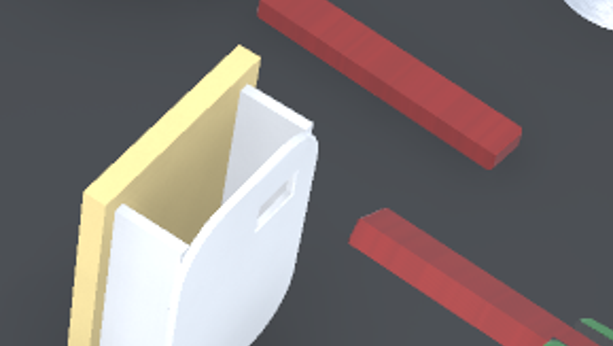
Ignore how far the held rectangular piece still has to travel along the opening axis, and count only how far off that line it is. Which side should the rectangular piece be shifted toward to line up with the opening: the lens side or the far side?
the far side
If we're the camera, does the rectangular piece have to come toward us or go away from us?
away from us
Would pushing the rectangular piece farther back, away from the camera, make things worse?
No
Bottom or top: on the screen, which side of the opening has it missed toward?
top
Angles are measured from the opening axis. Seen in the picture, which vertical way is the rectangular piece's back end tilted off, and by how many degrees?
Down, 2°
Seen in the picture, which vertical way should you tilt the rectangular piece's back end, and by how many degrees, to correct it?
Up, 2°
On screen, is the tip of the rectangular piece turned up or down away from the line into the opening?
up
